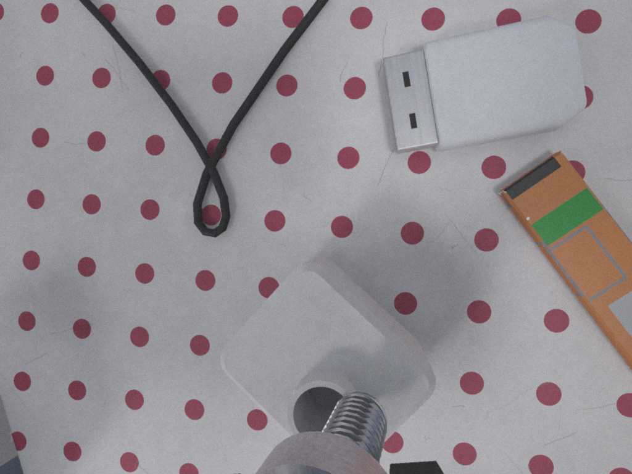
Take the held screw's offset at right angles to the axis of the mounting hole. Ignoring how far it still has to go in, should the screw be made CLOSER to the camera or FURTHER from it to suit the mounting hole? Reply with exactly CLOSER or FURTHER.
FURTHER
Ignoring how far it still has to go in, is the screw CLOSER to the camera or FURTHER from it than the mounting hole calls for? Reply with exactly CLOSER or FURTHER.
CLOSER
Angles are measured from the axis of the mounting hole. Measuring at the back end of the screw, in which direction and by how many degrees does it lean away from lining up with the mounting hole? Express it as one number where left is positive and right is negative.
+10°
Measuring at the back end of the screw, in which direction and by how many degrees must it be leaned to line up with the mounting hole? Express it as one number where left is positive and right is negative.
-10°
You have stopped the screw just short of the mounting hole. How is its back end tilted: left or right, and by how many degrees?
Left, 10°
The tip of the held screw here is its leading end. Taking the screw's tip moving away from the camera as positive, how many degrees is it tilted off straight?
-3°
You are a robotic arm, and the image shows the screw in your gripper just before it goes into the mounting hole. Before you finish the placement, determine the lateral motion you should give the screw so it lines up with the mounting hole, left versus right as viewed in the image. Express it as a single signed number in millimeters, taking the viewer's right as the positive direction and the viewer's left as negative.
-9 mm
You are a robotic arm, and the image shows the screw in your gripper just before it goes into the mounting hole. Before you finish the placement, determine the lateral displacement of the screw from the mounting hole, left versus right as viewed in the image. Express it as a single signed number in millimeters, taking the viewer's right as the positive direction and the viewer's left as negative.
+9 mm
